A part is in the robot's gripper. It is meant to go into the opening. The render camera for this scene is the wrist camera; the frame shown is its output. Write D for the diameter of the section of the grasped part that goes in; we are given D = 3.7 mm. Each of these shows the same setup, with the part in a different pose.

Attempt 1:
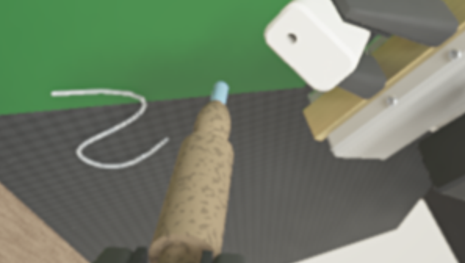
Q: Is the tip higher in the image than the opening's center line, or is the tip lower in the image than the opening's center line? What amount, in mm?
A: 1.1 mm higher
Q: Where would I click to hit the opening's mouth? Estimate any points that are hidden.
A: [291, 38]
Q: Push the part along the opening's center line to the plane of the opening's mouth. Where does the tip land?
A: [272, 32]

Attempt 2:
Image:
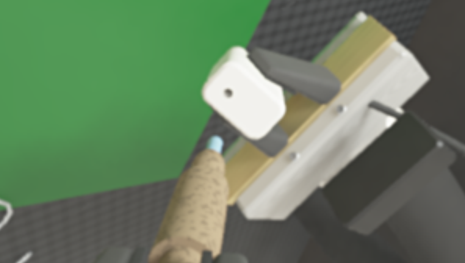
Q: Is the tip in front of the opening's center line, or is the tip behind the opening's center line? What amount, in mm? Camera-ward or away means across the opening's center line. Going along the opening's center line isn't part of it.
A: 0.1 mm behind
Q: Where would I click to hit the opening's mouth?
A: [228, 93]
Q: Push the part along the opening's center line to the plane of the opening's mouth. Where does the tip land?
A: [227, 93]
